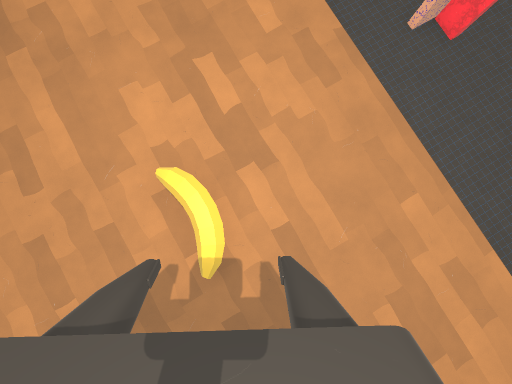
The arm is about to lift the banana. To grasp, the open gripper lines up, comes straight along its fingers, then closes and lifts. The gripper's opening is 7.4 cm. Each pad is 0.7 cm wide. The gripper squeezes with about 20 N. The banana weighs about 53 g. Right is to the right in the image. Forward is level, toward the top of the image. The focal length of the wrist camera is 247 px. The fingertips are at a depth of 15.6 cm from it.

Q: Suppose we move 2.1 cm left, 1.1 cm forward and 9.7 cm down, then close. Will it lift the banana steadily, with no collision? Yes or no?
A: Yes
